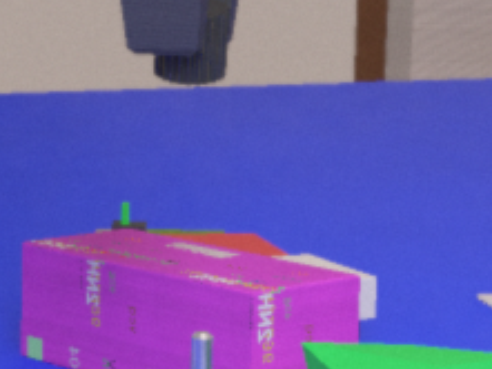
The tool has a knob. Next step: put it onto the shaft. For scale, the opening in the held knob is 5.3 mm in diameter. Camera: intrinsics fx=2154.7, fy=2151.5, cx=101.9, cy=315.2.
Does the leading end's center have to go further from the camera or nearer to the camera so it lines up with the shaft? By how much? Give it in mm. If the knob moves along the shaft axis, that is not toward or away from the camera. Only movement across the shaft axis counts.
Hard to tell from this view: probably between 2 mm nearer and 8 mm further. A closer look or another angle would help.
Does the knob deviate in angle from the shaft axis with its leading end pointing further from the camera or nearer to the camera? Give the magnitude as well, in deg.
Further, 14.4°
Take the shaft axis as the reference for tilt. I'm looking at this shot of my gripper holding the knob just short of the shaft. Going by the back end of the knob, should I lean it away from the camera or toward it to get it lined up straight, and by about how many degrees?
Away from the camera, 14.4°
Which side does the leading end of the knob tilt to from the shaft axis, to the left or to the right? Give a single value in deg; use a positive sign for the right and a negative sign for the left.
-1.8
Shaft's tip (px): [202, 332]
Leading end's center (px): [189, 73]
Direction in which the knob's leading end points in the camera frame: [-0.03, 0.90, 0.44]
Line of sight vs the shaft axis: 77.8°
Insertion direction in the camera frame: [-0.01, 0.98, 0.20]
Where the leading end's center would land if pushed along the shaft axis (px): [183, 331]
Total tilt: 14.5°
